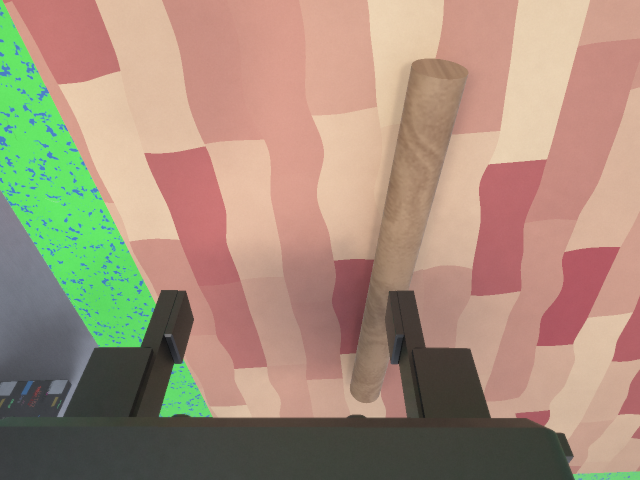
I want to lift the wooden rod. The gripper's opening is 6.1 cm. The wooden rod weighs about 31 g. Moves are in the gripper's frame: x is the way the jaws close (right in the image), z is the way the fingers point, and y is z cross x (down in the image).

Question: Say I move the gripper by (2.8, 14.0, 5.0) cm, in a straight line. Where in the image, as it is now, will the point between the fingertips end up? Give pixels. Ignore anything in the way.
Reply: (351, 397)

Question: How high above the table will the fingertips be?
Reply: 1.4 cm

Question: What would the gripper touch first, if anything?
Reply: Nothing
